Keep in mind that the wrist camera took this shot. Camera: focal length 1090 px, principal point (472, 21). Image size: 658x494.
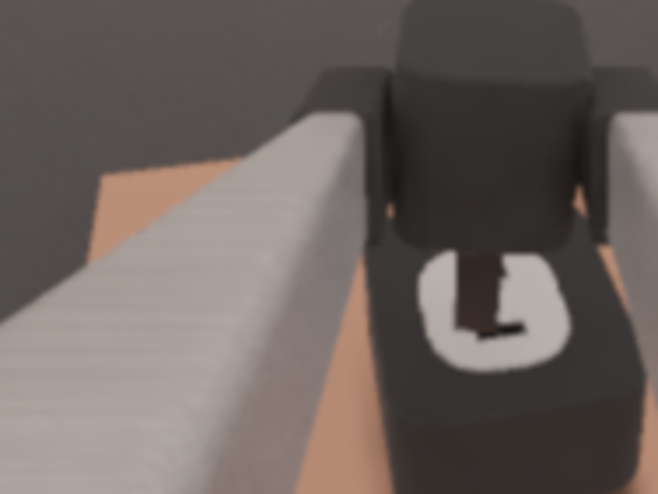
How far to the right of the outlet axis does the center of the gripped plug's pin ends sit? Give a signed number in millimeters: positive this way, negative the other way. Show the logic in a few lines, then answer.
Tip at (475, 299), outlet at (492, 301)
Gap along the axis ≈ 9.1 mm
Pushed straight in, it lands at (475, 346)
Its miss has a component of 16.5 px left
Scale that way ≈ 6.56 px/mm
Offset = 16.5 / 6.56 = 2.5 mm
So: -2.5

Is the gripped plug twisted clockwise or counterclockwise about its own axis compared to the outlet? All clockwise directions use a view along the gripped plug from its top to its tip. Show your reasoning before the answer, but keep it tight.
Across its tip, its midline runs from (453, 298) to (497, 301)
Matched to the outlet, that would run from (453, 301) to (496, 298)
So it's rolled about 12° clockwise
So: clockwise

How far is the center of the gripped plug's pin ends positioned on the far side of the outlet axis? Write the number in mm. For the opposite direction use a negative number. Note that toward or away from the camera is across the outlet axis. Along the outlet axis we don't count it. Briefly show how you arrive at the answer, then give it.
Tip at (475, 299), outlet at (492, 301)
Gap along the axis ≈ 9.1 mm
Pushed straight in, it lands at (475, 346)
Its miss has a component of 44.5 px to the near side
Scale that way ≈ 4.75 px/mm
Offset = 44.5 / 4.75 = 9.4 mm
So: -9.4

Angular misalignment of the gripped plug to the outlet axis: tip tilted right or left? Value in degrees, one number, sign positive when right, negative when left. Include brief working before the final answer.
Tip at (475, 299)
30 mm back along its center line: (487, 122)
If it were straight, that would be at (473, 127)
The difference has a component of 14.0 px right
At about 7.58 px/mm, that's 14.0 / 7.58 = 1.8 mm
Its top leans asin(1.8 / 30) = 3° that way, so its tip points left
So: -3

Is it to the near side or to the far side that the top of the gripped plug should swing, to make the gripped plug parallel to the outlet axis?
near side

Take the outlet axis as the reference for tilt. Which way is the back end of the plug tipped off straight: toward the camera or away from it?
The back end is tipped away from the camera.
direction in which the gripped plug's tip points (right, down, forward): [-0.05, 0.90, 0.44]
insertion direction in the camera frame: [0.01, 0.88, 0.48]
